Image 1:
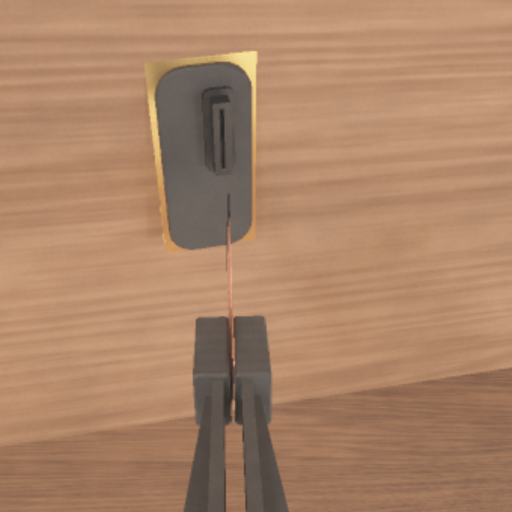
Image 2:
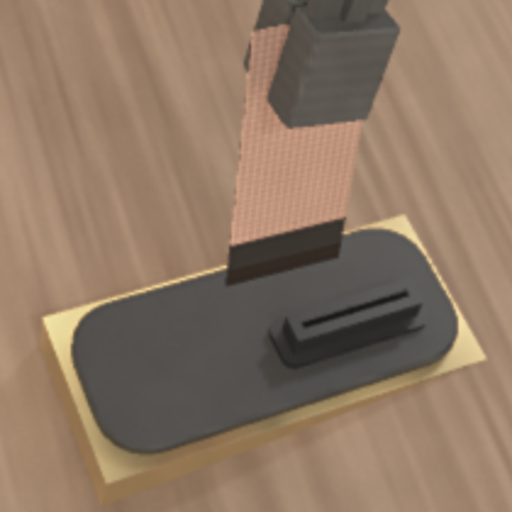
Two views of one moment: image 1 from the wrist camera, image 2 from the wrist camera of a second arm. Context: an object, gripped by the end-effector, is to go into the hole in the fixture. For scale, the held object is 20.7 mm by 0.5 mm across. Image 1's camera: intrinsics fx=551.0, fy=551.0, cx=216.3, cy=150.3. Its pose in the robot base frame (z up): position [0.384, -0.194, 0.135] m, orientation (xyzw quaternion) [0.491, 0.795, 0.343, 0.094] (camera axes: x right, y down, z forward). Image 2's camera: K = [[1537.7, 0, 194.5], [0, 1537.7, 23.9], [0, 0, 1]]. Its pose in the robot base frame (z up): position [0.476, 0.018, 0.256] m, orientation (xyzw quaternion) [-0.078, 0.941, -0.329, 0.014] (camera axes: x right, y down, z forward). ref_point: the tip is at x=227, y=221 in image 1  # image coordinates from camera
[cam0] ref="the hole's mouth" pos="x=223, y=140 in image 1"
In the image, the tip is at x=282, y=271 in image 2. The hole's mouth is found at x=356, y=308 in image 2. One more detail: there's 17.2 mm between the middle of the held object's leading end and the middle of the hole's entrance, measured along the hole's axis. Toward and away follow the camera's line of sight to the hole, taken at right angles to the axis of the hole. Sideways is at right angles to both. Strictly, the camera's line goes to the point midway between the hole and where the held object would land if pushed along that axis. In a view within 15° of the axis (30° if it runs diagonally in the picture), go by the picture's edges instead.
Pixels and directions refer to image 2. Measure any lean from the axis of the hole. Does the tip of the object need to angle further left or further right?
Further left

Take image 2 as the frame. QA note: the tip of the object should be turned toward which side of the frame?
Left

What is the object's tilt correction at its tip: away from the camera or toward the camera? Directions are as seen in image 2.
The tip needs 7° away from the camera.

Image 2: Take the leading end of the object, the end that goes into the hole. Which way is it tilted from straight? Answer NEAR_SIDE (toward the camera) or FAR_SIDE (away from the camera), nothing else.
NEAR_SIDE

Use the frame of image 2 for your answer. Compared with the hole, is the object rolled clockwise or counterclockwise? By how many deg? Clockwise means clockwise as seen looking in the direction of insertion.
Clockwise, 2°

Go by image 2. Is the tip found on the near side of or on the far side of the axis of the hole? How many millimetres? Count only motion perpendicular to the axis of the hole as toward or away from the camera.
Near side, 9.9 mm

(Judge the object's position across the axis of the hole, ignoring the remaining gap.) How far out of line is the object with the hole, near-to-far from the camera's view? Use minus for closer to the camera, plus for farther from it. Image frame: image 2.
-9.9 mm
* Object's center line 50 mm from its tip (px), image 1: x=231, y=374
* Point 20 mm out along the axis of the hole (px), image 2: x=381, y=248
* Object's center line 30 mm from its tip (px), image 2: x=300, y=142
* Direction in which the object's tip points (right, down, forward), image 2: [-0.06, 0.77, 0.63]
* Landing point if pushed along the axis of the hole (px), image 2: x=265, y=322
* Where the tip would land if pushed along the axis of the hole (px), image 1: x=217, y=186

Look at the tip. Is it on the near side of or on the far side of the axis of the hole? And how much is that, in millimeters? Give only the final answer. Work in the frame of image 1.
Far side, 16.1 mm

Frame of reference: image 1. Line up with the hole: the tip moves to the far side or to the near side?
Near side
